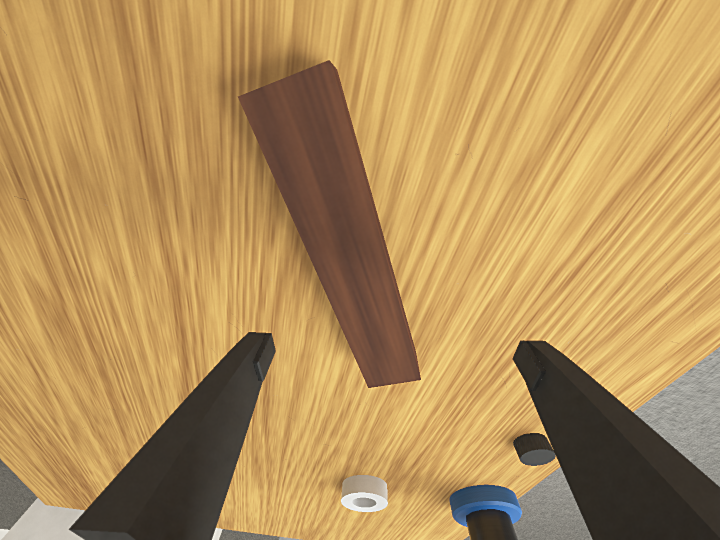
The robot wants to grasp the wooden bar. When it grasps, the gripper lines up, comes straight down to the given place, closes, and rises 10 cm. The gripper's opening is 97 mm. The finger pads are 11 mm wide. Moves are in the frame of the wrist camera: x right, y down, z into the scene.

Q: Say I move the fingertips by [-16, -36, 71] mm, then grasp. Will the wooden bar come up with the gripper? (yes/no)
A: yes

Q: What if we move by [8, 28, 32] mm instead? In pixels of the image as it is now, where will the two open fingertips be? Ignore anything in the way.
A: [308, 378] and [495, 384]

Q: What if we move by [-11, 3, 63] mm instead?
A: [289, 319] and [439, 323]

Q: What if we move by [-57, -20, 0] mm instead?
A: [134, 293] and [371, 299]
